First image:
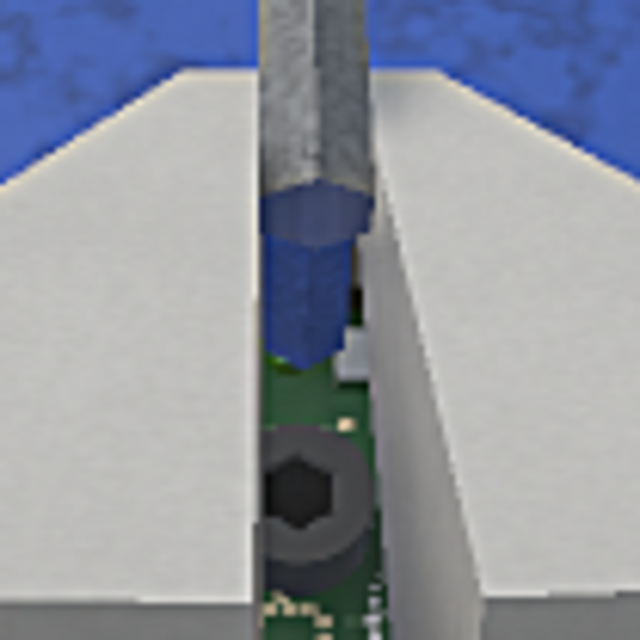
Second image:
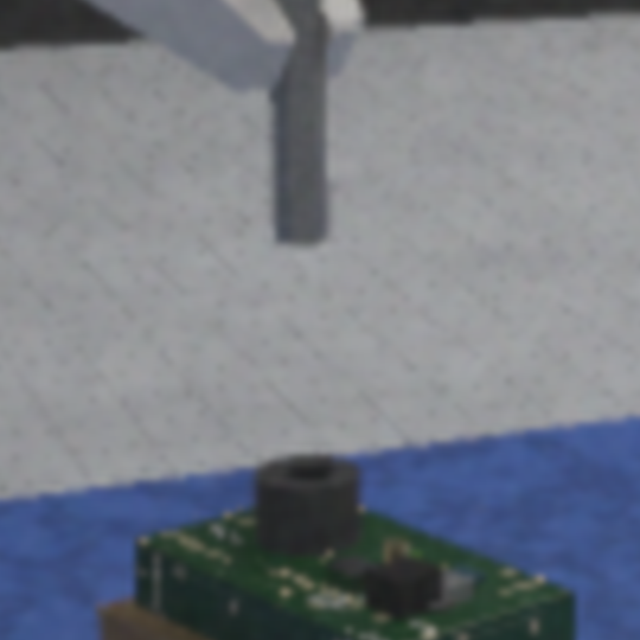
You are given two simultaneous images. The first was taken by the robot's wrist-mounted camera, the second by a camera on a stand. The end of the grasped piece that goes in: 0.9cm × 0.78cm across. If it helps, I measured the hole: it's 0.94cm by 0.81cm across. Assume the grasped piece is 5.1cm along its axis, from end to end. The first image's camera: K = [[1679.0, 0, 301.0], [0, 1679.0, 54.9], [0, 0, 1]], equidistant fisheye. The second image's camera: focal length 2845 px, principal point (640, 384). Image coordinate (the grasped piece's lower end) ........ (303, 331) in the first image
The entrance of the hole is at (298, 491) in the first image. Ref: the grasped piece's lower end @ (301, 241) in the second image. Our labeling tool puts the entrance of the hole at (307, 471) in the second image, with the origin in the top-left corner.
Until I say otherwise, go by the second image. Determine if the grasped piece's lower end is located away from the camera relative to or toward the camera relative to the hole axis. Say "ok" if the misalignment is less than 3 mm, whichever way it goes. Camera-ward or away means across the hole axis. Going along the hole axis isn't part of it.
ok
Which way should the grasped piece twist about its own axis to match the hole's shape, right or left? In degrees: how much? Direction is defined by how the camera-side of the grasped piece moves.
0.0°
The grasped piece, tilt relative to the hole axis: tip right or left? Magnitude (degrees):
0.0°
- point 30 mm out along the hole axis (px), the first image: (301, 376)
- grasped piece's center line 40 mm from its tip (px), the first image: (310, 82)
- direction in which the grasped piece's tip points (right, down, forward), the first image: [-0.01, 0.62, 0.79]
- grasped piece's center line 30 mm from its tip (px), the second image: (297, 60)
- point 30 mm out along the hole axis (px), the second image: (303, 298)
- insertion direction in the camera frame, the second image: [-0.01, 0.96, 0.29]
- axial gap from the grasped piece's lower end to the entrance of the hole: 39.7 mm
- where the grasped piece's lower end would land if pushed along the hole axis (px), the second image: (307, 471)
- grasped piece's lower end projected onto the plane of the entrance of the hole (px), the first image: (298, 491)
